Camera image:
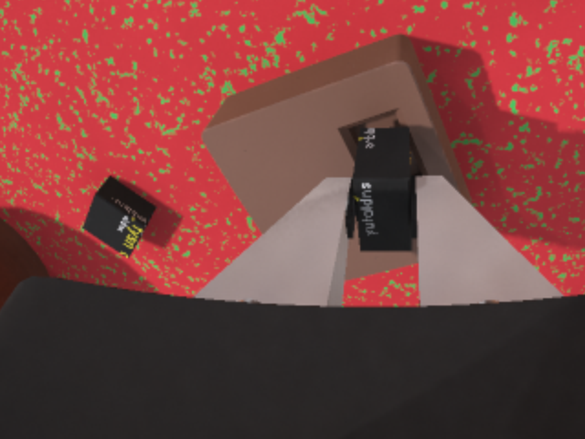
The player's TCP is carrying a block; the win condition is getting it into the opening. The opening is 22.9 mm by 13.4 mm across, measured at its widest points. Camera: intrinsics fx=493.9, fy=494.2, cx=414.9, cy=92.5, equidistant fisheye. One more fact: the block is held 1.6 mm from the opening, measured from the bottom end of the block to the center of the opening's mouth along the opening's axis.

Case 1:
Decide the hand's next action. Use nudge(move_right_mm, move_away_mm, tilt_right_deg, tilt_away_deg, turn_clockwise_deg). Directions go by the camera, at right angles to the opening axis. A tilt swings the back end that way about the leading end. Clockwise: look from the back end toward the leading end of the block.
nudge(0.0, 0.0, 0, 0, -19)

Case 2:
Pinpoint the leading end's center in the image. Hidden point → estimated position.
(386, 162)

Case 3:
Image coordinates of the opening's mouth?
(387, 159)

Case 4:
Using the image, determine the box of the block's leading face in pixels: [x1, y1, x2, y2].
[362, 127, 409, 193]

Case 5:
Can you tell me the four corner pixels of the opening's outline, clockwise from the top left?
(347, 132), (395, 116), (424, 184), (379, 197)

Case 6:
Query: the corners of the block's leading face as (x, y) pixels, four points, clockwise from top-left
(362, 128), (407, 127), (409, 193), (368, 193)

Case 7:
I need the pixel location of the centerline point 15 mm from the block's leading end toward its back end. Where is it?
(384, 196)

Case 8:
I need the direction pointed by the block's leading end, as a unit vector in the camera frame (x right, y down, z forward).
[-0.02, -0.43, 0.90]

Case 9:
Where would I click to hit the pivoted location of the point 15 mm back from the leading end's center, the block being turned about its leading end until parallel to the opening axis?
(384, 196)

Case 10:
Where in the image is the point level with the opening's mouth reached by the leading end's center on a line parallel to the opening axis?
(387, 159)
